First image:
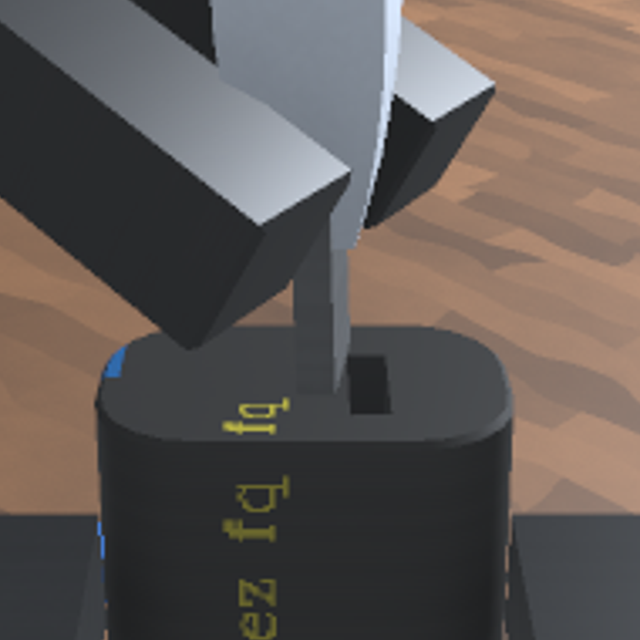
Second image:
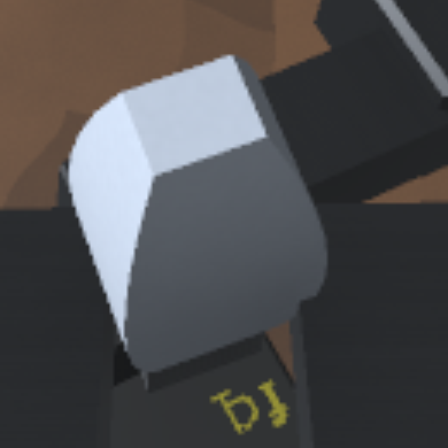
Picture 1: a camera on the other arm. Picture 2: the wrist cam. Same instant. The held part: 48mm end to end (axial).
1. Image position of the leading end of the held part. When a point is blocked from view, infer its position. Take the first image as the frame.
(324, 370)
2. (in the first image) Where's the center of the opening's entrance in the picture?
(368, 384)
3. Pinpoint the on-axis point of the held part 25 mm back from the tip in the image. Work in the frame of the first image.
(313, 43)
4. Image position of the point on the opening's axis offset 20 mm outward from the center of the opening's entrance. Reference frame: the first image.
(371, 137)
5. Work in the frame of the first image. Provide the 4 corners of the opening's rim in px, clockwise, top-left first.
(346, 355), (385, 355), (392, 415), (350, 415)
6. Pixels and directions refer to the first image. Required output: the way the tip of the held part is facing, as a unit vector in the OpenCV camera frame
[0.04, 0.95, 0.30]
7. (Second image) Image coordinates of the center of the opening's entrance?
(149, 348)
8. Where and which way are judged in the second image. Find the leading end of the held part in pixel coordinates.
(199, 357)
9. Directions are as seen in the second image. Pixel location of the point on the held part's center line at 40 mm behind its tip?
(195, 170)
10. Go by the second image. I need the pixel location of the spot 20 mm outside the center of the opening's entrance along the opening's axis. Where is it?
(148, 256)
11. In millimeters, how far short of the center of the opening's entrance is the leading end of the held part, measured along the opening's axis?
3 mm
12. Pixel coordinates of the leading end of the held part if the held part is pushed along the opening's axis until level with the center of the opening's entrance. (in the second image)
(198, 368)
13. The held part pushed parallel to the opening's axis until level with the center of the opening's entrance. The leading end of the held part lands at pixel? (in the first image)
(324, 401)
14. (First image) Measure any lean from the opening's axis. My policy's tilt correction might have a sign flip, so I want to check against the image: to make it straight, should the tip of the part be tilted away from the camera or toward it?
The tip should be tilted away from the camera.
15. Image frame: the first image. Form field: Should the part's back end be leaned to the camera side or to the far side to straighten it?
The back end should be leaned 3° to the camera side.
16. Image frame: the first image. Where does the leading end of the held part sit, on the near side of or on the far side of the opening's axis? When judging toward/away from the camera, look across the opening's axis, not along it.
near side
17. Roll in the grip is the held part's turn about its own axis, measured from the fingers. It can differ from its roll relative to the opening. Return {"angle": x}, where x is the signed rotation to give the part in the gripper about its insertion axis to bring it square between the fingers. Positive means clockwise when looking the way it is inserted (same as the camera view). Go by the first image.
{"angle": 20}
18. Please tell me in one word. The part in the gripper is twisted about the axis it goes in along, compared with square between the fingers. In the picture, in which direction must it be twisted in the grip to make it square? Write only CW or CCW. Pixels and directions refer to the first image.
CW
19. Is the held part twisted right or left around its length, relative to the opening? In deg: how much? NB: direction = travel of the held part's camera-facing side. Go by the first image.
left, 8 deg
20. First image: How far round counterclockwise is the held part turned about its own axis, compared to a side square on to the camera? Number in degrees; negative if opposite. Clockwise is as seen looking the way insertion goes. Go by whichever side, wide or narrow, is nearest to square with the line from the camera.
-8
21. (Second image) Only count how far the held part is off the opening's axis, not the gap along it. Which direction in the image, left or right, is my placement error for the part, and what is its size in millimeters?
Right, 4 mm
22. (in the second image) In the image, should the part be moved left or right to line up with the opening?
Left
